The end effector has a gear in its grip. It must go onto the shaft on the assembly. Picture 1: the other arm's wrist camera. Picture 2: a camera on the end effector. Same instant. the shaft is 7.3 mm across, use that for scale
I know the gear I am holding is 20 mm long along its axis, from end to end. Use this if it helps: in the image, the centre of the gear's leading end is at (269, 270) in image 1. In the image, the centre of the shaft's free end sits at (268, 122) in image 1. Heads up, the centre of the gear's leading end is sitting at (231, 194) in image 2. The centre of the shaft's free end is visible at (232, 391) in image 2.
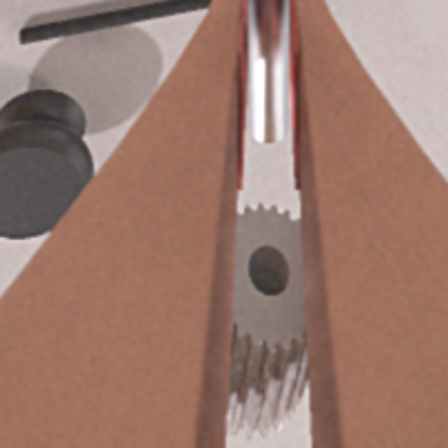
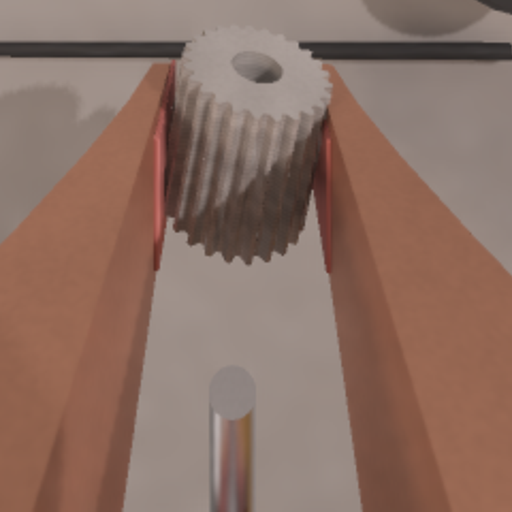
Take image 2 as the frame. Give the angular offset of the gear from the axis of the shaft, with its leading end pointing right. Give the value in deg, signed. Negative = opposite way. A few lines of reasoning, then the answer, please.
Leading end at (231, 194)
20 mm back along its center line: (257, 66)
If it were straight, that would be at (231, 64)
The difference has a component of 25.3 px right
At about 6.8 px/mm, that's 25.3 / 6.8 = 3.7 mm
Its tail end leans asin(3.7 / 20) = 11° that way, so its leading end points left
Final answer: -11
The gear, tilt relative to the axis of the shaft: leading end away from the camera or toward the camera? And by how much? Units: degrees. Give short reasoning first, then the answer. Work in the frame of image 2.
If it were straight, the gear would be seen about 49° from end-on
It's seen about 50° from end-on
Its tail end leans 50 - 49 = 1° away from the camera, so its leading end points toward the camera
Final answer: toward, 1 deg
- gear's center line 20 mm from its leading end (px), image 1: (249, 353)
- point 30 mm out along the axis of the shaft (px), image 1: (268, 262)
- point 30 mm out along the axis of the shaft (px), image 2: (232, 204)
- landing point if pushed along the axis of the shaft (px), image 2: (232, 392)
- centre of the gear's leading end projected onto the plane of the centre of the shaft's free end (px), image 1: (269, 122)
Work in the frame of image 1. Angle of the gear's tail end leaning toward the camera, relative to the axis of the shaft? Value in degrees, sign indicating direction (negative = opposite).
0
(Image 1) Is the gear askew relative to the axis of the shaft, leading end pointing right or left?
right
